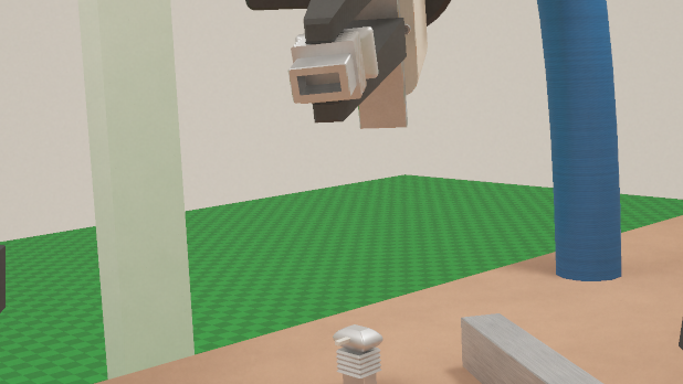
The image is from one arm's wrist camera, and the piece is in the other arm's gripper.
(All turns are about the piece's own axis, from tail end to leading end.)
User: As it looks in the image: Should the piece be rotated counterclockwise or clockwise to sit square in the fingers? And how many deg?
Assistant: clockwise, 3 degrees
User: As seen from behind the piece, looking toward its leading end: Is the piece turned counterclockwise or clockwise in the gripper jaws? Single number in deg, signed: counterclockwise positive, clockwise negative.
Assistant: -3
